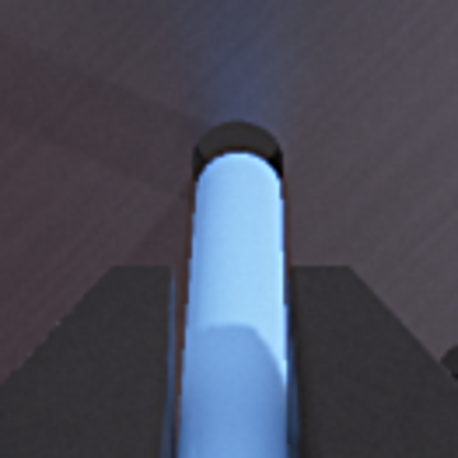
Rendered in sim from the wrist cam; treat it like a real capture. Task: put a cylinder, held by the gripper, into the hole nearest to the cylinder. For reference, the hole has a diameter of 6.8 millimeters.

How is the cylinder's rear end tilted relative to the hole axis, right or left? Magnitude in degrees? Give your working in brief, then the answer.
Tip at (238, 193)
30 mm back along its center line: (233, 401)
If it were straight, that would be at (240, 415)
The difference has a component of 6.6 px left
At about 17.71 px/mm, that's 6.6 / 17.71 = 0.4 mm
Its rear end leans asin(0.4 / 30) = 1° that way, so its tip points right
So: 1° left
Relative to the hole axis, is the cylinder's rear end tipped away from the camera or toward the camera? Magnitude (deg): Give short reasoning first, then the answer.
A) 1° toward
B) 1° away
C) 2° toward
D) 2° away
If it were straight, the cylinder would be seen about 24° from end-on
It's seen about 23° from end-on
Its rear end leans 24 - 23 = 1° toward the camera, so its tip points away from the camera
So: A
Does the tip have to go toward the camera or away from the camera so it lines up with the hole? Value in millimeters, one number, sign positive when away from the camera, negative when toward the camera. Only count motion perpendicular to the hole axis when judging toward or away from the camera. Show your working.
Tip at (238, 193), hole at (237, 164)
Gap along the axis ≈ 2.1 mm
Pushed straight in, it lands at (238, 181)
Its miss has a component of 16.8 px away from the camera
Scale that way ≈ 12.78 px/mm
Offset = 16.8 / 12.78 = 1.3 mm
So: -1.3
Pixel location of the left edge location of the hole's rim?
(191, 164)
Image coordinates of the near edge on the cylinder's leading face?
(238, 153)
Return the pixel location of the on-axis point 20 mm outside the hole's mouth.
(238, 293)
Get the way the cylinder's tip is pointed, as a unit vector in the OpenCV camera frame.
[0.01, -0.21, 0.98]
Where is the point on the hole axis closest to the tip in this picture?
(237, 176)
